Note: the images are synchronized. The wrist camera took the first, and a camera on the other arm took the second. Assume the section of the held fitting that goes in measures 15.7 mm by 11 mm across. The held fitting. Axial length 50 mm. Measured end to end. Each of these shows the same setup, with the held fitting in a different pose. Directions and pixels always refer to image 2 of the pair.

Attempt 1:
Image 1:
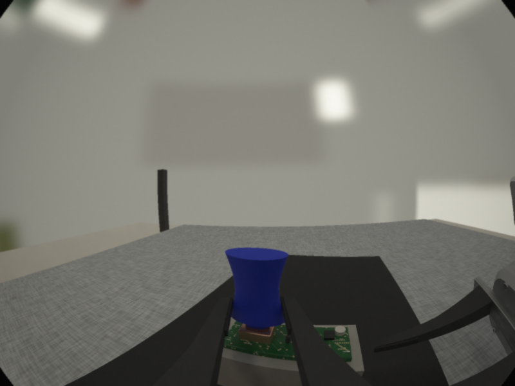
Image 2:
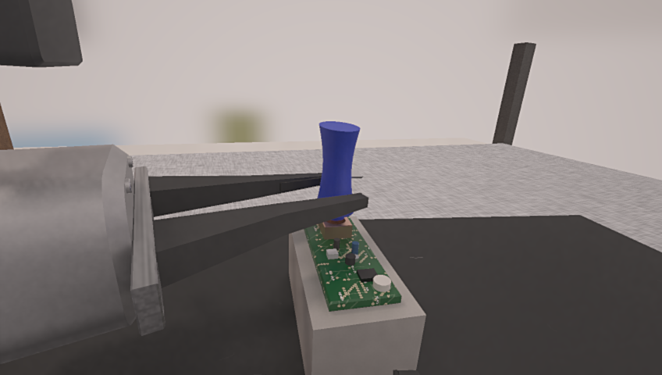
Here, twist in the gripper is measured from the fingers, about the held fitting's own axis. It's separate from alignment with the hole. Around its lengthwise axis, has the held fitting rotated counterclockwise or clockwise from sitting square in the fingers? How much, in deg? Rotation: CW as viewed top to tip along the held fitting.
clockwise, 18°

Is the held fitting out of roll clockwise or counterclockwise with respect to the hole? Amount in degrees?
0°

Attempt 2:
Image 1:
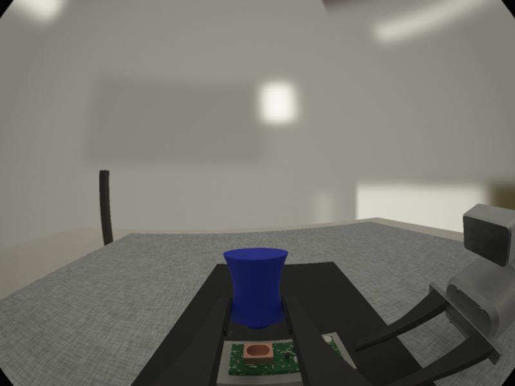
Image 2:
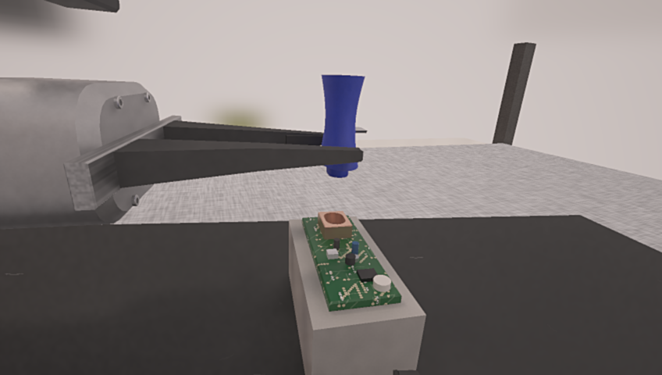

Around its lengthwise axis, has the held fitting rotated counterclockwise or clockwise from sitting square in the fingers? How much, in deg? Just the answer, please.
0°

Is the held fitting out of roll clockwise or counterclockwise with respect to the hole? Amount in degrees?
0°

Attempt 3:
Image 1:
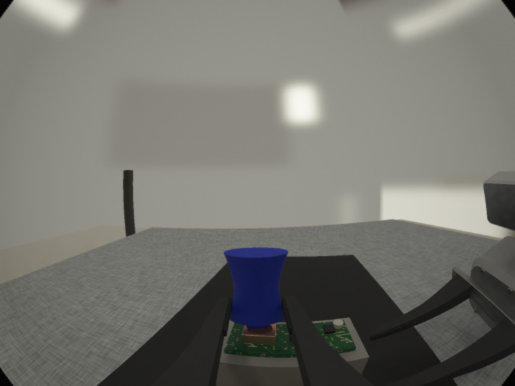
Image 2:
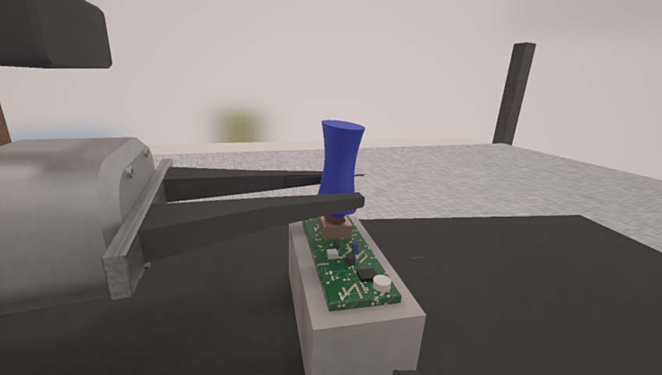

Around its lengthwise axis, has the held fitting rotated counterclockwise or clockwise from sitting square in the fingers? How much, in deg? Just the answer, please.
0°

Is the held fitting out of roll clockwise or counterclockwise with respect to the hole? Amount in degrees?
counterclockwise, 7°
